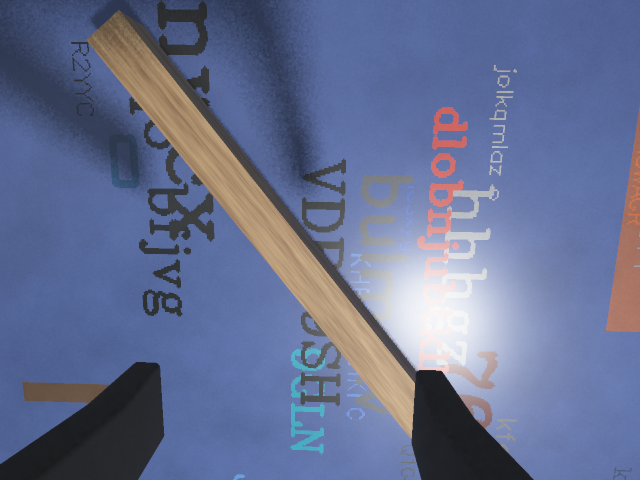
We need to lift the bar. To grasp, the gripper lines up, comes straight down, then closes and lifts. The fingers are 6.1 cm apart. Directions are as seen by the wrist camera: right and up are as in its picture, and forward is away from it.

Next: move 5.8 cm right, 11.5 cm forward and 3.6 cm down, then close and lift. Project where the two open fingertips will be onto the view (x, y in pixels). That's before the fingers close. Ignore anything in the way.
(358, 391) and (482, 394)

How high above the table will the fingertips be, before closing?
0.6 cm

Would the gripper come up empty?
No

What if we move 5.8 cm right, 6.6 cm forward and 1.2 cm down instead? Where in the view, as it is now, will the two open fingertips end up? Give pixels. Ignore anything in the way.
(369, 371) and (527, 375)

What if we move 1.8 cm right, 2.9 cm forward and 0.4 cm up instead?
(251, 355) and (451, 360)
